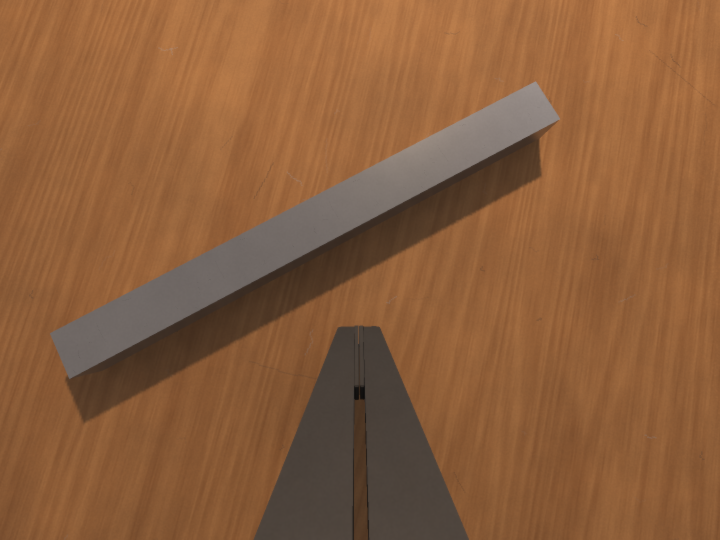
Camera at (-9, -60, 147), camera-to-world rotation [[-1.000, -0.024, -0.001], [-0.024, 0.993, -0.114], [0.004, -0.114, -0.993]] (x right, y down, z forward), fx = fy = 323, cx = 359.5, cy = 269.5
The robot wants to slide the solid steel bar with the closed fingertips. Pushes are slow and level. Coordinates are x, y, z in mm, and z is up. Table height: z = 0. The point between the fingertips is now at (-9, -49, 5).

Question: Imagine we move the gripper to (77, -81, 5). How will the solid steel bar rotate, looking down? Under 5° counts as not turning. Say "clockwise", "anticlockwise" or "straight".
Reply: clockwise
